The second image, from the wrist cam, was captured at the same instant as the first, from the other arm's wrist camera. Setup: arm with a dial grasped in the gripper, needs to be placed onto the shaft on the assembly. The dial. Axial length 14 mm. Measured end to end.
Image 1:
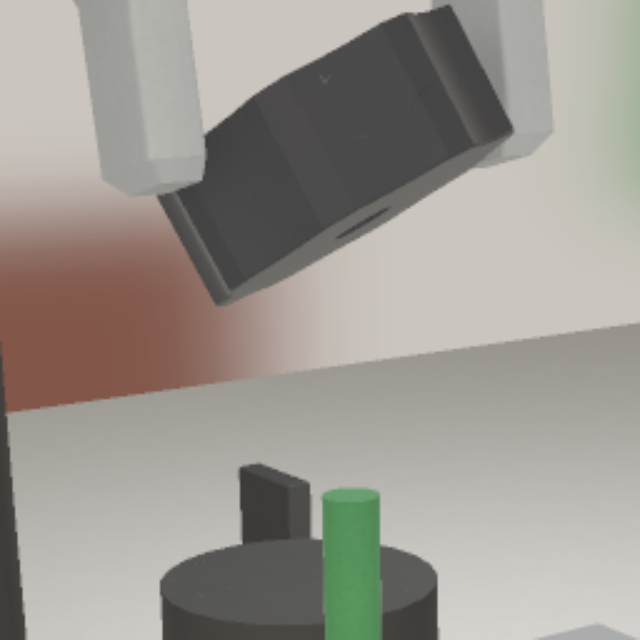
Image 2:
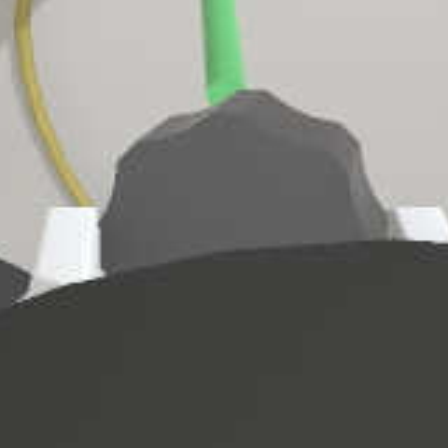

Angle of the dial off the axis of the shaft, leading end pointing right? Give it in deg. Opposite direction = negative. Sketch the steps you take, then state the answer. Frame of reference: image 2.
Leading end at (253, 218)
10 mm back along its center line: (236, 245)
If it were straight, that would be at (259, 273)
The difference has a component of 20.3 px left
At about 8.13 px/mm, that's 20.3 / 8.13 = 2.5 mm
Its rear end leans asin(2.5 / 10) = 14° that way, so its leading end points right
Final answer: +14
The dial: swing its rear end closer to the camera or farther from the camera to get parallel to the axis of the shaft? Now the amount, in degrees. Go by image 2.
25° farther
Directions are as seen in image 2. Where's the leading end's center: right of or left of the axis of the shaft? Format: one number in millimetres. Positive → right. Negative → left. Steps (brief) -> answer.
Leading end at (253, 218), shaft at (226, 94)
Gap along the axis ≈ 28.6 mm
Pushed straight on, it lands at (239, 93)
Its miss has a component of 13.1 px right
Scale that way ≈ 6.29 px/mm
Offset = 13.1 / 6.29 = 2.1 mm
Final answer: +2.1
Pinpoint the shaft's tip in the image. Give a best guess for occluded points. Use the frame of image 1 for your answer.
(350, 494)
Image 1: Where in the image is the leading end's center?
(362, 223)
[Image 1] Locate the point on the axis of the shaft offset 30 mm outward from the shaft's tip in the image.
(346, 211)
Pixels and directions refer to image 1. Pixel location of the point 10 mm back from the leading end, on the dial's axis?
(316, 136)
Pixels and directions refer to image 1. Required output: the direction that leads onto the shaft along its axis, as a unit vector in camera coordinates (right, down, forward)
[0.05, 0.94, 0.34]
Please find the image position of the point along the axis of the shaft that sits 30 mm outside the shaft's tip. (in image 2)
(238, 225)
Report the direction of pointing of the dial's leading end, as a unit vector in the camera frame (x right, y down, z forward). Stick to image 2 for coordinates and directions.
[0.30, -0.31, 0.90]
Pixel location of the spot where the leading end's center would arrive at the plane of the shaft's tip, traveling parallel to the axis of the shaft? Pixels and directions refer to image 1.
(366, 491)
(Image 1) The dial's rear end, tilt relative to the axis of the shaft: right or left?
Left
